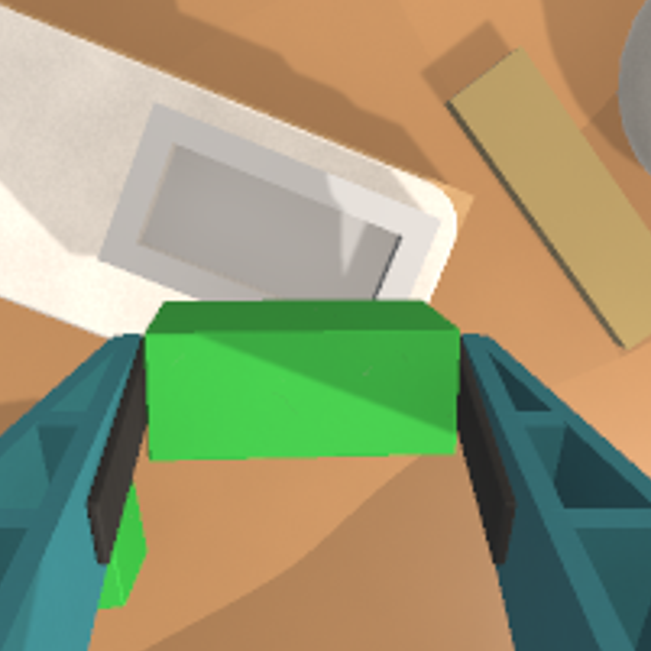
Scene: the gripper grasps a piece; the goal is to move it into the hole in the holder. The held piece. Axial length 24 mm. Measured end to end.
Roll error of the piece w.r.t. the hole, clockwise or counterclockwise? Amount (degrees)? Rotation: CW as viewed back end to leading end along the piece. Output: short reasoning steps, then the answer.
Across its leading end, its midline runs from (165, 354) to (419, 350)
Matched to the hole, that would run from (173, 306) to (409, 395)
So it's rolled about 22° counterclockwise
Answer: Counterclockwise, 22 degrees

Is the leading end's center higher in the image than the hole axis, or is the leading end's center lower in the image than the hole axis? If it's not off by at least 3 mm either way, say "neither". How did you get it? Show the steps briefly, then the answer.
Leading end at (293, 352), hole at (269, 239)
Gap along the axis ≈ 9.8 mm
Pushed straight in, it lands at (294, 340)
Its miss has a component of 100.5 px down in the image
Scale that way ≈ 5.85 px/mm
Offset = 100.5 / 5.85 = 17.2 mm
Answer: Lower

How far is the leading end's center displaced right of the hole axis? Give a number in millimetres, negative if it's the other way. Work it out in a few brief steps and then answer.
Leading end at (293, 352), hole at (269, 239)
Gap along the axis ≈ 9.8 mm
Pushed straight in, it lands at (294, 340)
Its miss has a component of 24.7 px right
Scale that way ≈ 5.9 px/mm
Offset = 24.7 / 5.9 = 4.2 mm
Answer: 4.2

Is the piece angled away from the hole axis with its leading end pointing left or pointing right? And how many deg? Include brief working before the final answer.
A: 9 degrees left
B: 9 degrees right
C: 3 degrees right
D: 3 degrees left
Leading end at (293, 352)
20 mm back along its center line: (302, 387)
If it were straight, that would be at (292, 383)
The difference has a component of 9.2 px right
At about 7.49 px/mm, that's 9.2 / 7.49 = 1.2 mm
Its back end leans asin(1.2 / 20) = 3° that way, so its leading end points left
Answer: D
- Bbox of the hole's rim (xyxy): [135, 142, 403, 333]
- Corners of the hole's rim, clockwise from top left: (172, 142), (403, 236), (362, 333), (135, 243)
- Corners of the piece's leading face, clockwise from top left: (164, 301), (420, 298), (417, 401), (167, 405)
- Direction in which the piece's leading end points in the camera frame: [-0.06, -0.18, 0.98]
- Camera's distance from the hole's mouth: 13.1 cm
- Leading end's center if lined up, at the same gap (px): (266, 244)
